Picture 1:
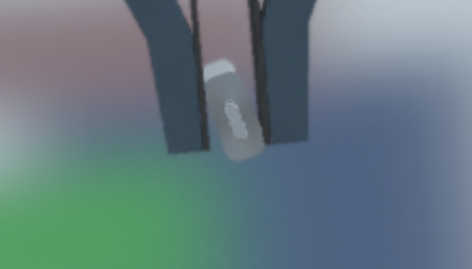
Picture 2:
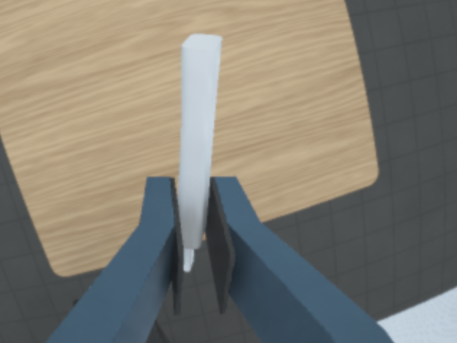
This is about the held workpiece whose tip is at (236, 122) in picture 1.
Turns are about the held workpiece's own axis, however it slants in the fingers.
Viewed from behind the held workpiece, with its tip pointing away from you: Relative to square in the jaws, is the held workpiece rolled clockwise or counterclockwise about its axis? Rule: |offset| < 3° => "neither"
clockwise
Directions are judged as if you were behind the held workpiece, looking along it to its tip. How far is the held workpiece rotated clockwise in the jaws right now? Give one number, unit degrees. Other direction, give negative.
+16
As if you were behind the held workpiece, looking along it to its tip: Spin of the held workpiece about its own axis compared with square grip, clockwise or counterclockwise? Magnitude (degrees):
clockwise, 16°
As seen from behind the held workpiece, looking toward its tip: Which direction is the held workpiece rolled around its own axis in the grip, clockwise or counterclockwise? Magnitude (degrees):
clockwise, 16°
